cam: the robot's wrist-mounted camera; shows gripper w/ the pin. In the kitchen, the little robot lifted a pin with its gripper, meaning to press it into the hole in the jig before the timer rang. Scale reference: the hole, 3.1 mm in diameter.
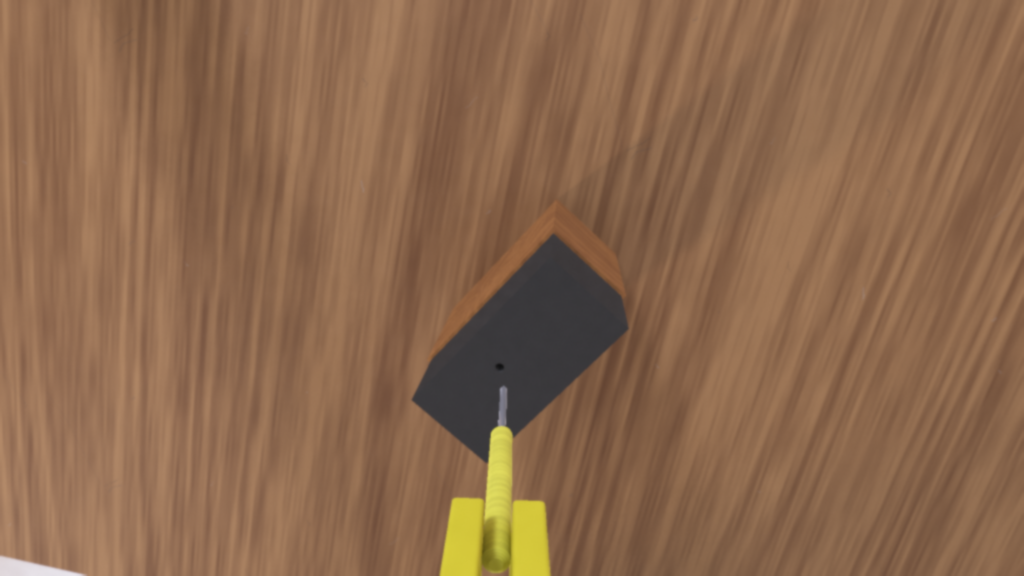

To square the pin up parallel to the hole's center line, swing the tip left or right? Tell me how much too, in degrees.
Right, 4°
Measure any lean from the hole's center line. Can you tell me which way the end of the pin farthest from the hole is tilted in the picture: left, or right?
Right
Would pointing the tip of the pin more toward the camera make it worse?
No
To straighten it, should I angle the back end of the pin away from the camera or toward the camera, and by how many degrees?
Away from the camera, 3 degrees
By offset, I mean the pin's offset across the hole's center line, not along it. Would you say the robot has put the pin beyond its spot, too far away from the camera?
No
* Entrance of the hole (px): (499, 367)
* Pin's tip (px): (503, 386)
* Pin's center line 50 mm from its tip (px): (500, 454)
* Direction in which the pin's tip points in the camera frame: [0.01, -0.25, 0.97]
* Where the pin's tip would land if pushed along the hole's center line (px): (509, 361)
